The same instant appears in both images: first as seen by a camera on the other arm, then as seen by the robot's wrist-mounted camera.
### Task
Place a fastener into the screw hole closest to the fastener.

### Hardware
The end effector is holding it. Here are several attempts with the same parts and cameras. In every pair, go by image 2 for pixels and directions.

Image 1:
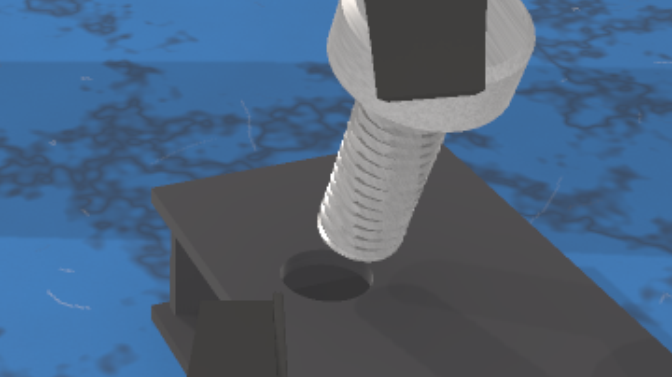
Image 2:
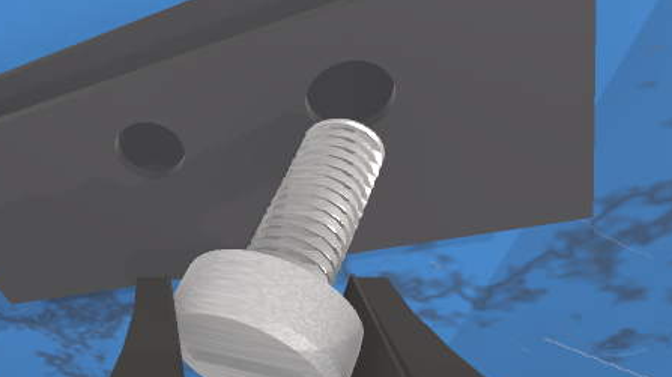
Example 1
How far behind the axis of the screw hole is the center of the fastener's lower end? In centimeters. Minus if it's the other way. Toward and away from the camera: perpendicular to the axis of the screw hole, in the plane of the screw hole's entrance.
0.48

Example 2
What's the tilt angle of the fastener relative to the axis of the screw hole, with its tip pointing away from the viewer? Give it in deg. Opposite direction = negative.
-5
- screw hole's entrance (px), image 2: (349, 98)
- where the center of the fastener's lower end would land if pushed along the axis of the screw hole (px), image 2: (343, 118)

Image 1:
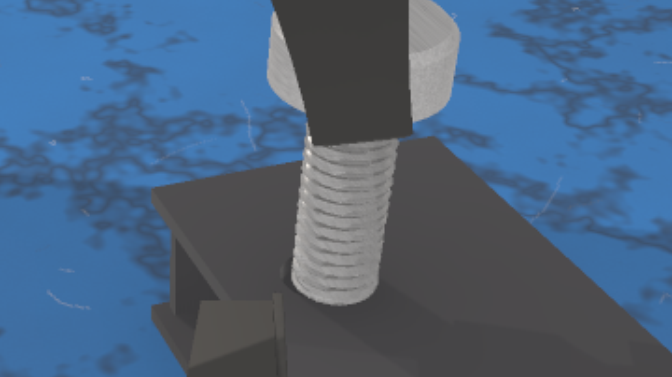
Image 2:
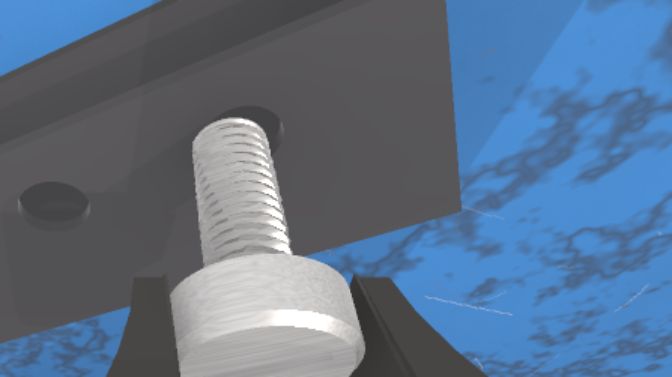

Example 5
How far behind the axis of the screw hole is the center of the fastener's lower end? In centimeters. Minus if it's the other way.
0.03

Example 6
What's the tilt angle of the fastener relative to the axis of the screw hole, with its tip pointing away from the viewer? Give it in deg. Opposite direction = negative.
-1
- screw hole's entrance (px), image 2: (242, 139)
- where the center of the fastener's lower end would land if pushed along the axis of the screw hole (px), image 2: (228, 143)

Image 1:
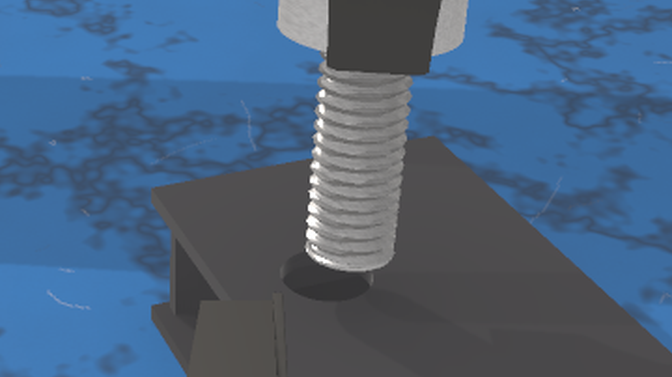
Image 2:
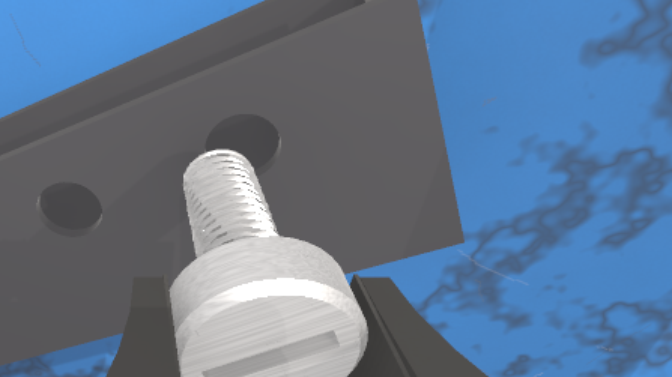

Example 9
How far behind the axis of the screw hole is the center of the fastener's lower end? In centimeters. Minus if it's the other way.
0.22

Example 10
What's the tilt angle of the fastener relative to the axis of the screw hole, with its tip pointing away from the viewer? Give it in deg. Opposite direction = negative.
-2
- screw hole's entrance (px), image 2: (242, 148)
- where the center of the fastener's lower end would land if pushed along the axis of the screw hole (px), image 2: (216, 159)
